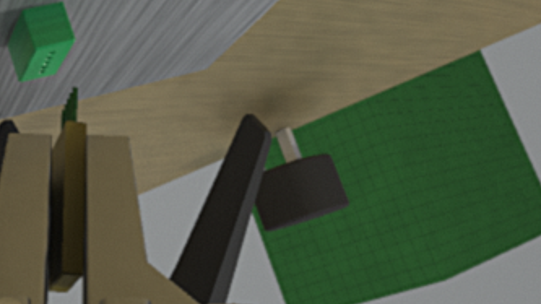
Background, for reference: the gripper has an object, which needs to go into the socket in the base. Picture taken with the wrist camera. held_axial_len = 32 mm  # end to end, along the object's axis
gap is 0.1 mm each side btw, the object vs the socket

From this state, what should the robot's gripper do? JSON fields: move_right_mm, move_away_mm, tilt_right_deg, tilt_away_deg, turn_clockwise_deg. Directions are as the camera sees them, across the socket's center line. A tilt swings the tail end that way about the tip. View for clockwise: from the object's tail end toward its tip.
{"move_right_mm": -1.9, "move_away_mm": 6.2, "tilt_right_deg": 18, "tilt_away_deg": 11, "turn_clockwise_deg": 1}

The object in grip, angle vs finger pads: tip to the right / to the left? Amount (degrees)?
0.0°

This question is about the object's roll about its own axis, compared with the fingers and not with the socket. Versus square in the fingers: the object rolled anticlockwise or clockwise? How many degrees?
10.3° clockwise

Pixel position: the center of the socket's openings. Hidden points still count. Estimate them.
[46, 63]

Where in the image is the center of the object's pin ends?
[69, 99]

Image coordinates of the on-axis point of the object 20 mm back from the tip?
[66, 209]

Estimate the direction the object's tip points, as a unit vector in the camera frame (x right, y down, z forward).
[0.03, -0.91, 0.41]

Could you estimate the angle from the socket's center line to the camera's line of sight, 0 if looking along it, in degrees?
73.8

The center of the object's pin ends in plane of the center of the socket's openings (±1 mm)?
no

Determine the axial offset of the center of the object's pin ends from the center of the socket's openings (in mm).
9.5

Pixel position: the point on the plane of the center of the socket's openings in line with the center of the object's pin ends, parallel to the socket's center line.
[53, 50]
